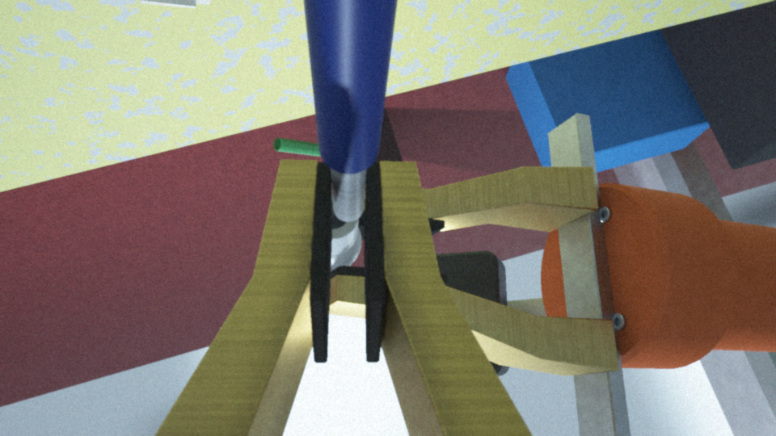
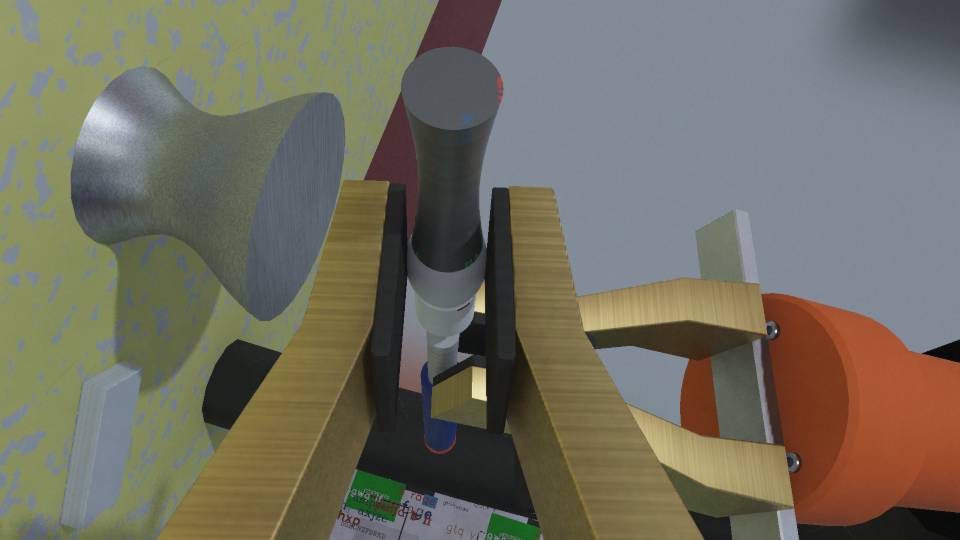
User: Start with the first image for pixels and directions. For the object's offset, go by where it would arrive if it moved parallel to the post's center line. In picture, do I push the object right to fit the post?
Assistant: Yes
